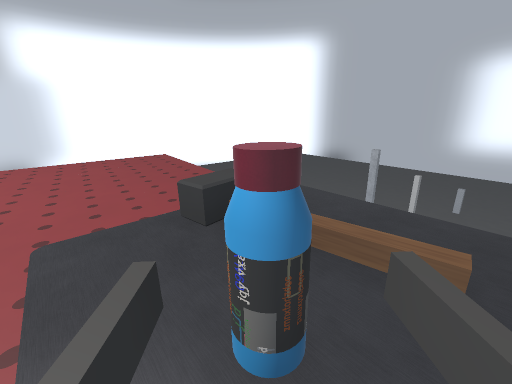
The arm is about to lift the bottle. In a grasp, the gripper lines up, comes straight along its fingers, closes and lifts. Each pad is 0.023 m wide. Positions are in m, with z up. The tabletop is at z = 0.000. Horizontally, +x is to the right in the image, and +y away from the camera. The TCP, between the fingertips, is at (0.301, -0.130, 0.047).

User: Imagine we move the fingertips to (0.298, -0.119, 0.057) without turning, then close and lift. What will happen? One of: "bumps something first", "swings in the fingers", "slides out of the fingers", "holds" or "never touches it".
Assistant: holds

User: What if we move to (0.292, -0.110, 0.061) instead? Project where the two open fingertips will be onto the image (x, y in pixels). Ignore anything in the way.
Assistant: (152, 231) and (350, 224)

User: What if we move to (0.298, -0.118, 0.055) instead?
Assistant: (160, 250) and (367, 242)

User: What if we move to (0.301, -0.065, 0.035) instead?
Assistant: (198, 235) and (336, 230)

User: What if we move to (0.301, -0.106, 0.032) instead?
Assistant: (181, 275) and (359, 268)

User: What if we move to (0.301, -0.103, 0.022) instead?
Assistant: (185, 286) and (355, 279)

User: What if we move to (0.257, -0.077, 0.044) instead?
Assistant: (124, 232) and (275, 227)

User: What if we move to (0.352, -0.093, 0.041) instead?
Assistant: (271, 247) and (436, 241)
